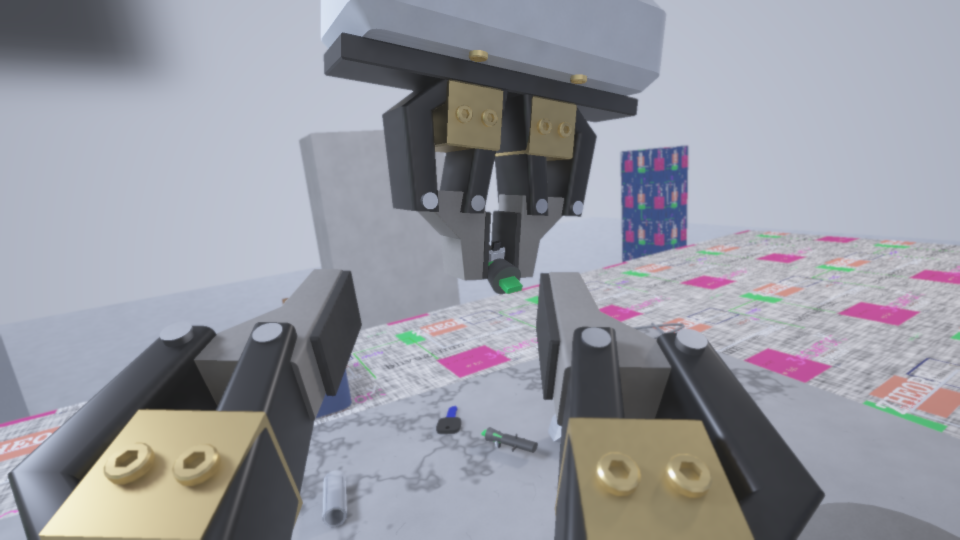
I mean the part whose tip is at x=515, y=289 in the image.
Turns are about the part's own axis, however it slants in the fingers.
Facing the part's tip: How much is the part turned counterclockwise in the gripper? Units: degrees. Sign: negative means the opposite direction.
9.6

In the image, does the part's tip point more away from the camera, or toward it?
toward

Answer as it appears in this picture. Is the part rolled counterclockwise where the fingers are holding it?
yes

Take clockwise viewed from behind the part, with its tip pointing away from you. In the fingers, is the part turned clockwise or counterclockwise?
clockwise
